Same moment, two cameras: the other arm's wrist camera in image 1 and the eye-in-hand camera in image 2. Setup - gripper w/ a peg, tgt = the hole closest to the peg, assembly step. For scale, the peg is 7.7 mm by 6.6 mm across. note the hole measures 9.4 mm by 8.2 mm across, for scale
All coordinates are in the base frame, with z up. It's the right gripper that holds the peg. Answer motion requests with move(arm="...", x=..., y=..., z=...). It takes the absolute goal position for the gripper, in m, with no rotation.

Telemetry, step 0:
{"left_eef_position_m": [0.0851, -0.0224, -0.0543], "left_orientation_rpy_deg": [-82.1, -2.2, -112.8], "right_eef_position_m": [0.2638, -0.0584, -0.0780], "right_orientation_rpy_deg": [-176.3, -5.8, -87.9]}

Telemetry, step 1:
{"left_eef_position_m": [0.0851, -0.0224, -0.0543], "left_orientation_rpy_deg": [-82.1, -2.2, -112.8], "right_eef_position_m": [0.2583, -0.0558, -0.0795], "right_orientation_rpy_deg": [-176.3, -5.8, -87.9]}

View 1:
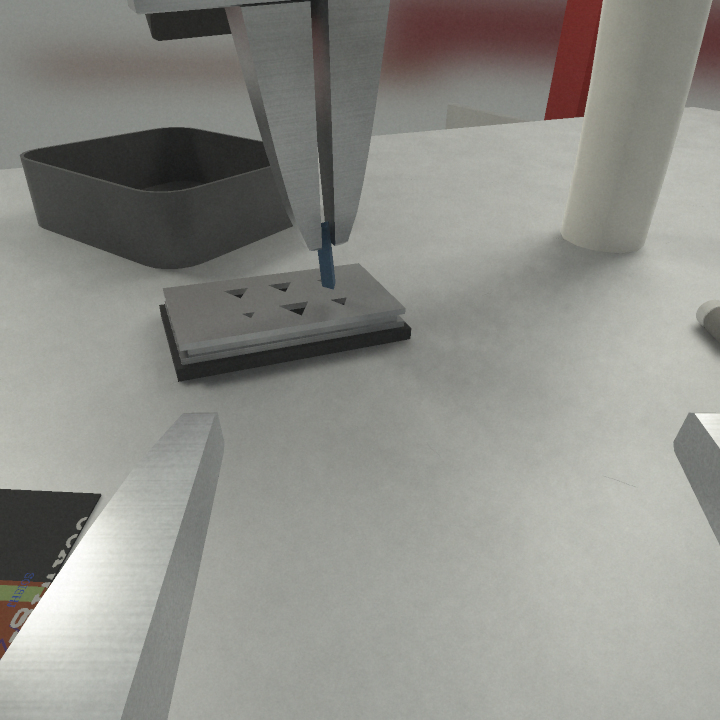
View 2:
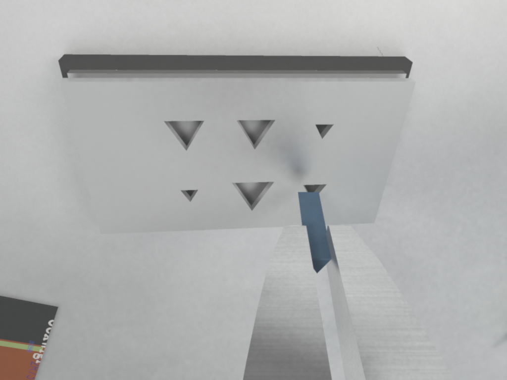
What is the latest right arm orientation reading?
[-176.3, -5.8, -87.9]
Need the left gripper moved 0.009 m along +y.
move(arm="left", x=0.0851, y=-0.0134, z=-0.0543)
